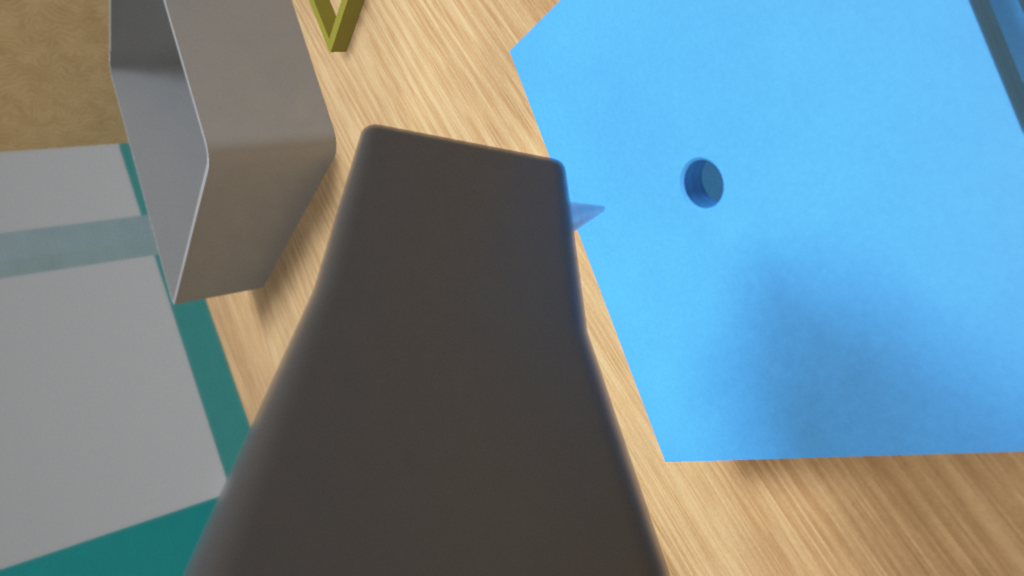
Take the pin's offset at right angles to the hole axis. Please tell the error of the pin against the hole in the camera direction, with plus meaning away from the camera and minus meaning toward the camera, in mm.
-2 mm

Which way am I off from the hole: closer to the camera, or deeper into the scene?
Closer to the camera.

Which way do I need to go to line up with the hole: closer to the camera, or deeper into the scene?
Deeper into the scene.

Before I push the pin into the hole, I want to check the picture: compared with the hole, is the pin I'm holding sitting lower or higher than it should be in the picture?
higher
